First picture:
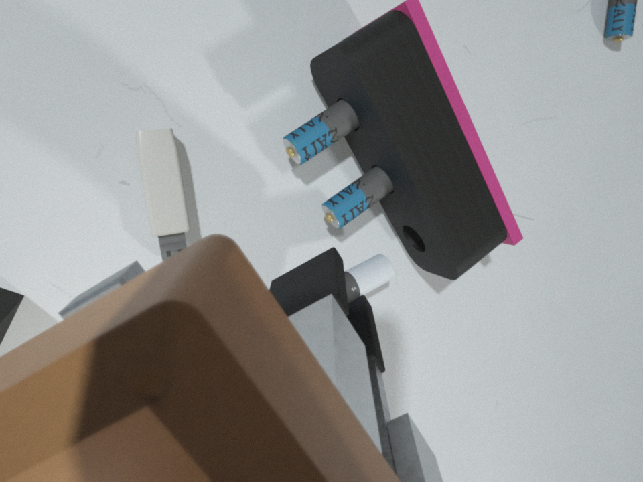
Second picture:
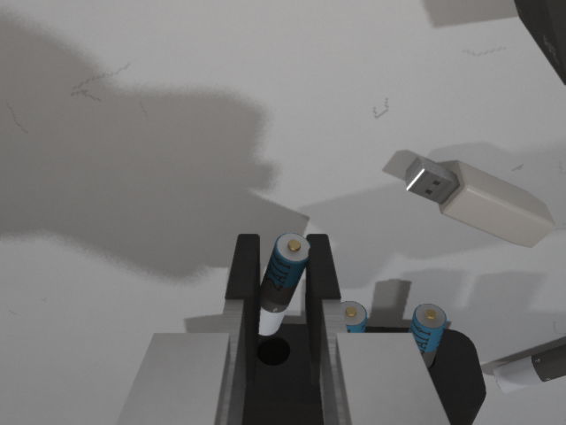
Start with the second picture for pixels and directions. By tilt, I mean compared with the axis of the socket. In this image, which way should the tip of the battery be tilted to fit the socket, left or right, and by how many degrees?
Right, 12 degrees

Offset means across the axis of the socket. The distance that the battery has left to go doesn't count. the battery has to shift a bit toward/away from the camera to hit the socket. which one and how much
toward, 2 mm

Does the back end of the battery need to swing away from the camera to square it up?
Yes

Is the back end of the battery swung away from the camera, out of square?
No

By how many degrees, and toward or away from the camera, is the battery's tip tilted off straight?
8 degrees, away from the camera.

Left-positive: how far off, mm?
3 mm

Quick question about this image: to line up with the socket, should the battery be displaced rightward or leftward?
It should be displaced rightward.
